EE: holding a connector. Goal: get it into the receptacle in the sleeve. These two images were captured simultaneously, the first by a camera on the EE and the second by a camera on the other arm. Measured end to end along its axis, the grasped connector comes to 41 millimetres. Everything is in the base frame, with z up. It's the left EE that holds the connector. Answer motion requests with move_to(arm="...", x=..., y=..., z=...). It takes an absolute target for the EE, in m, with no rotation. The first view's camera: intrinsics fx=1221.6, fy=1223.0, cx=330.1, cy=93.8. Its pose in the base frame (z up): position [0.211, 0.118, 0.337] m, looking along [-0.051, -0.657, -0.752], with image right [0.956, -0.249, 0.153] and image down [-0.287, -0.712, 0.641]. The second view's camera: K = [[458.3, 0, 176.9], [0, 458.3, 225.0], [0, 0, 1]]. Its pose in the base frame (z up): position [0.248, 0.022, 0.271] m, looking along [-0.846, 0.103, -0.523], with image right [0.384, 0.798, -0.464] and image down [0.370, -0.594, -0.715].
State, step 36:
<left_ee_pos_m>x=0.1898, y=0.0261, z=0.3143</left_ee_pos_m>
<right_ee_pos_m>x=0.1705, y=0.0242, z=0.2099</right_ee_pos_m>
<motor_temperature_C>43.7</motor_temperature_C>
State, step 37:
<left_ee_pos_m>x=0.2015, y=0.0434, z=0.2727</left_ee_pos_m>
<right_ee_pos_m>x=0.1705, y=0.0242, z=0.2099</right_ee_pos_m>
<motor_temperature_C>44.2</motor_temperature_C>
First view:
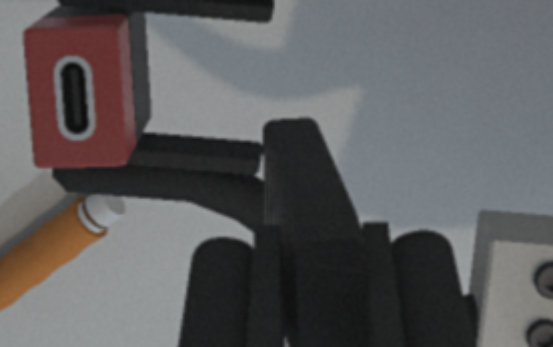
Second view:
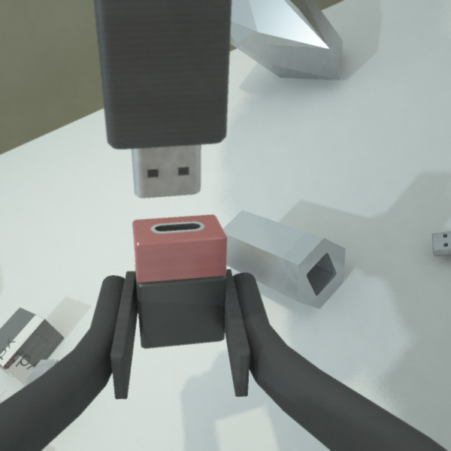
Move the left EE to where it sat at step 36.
move_to(arm="left", x=0.1898, y=0.0261, z=0.3143)
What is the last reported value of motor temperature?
44.2 C
